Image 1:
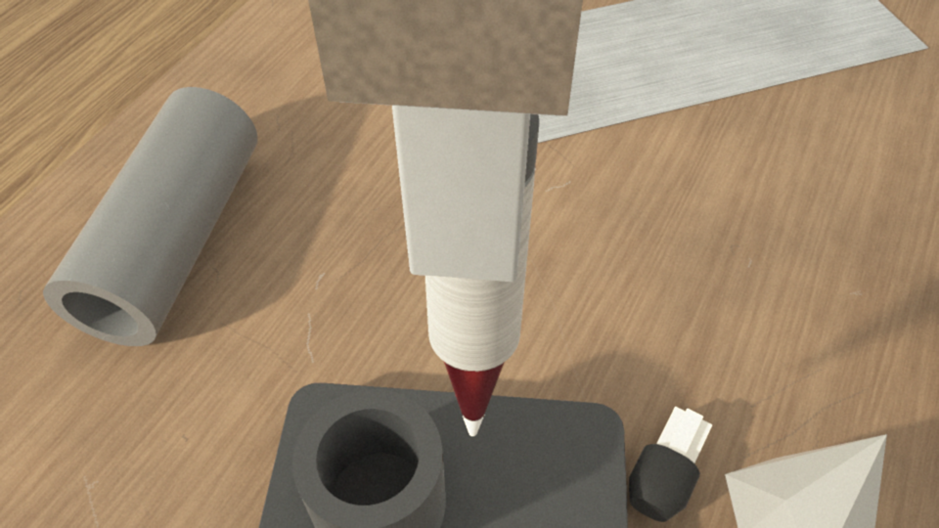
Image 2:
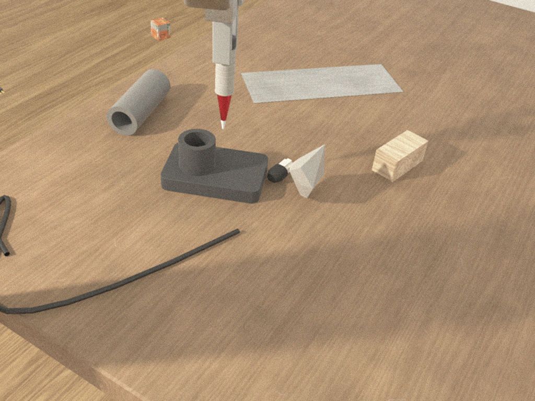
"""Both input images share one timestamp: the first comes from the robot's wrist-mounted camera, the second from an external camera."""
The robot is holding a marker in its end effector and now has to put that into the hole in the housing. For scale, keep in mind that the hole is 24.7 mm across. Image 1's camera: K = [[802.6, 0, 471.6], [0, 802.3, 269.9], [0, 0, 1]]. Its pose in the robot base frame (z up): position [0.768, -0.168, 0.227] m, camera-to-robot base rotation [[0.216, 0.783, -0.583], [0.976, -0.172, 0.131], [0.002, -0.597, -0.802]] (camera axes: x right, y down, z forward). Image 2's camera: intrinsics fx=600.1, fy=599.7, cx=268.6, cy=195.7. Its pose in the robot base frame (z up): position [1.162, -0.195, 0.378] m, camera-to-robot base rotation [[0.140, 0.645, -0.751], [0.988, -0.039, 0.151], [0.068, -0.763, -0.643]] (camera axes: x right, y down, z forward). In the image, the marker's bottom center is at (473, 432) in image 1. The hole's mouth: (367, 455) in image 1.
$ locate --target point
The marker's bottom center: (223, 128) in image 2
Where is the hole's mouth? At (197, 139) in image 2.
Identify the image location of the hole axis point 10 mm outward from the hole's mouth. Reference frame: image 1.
(363, 437)

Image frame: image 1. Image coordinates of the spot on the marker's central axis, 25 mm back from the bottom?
(473, 371)

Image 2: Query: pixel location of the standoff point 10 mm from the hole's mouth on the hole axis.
(196, 130)

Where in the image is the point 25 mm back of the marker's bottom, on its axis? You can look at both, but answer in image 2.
(224, 105)

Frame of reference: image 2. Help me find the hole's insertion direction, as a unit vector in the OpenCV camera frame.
[-0.07, 0.76, 0.64]

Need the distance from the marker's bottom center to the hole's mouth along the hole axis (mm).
16.1

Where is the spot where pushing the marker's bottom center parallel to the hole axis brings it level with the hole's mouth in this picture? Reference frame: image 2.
(222, 142)

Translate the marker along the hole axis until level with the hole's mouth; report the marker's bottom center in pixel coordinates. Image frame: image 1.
(472, 462)

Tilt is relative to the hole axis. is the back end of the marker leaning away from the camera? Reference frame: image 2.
yes

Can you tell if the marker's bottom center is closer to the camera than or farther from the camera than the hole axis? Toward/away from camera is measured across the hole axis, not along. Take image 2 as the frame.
closer

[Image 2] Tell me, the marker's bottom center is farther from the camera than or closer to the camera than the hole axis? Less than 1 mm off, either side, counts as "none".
closer

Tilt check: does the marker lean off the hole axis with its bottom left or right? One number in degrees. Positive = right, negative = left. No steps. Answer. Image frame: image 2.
-1

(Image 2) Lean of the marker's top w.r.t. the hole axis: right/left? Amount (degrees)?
1° right
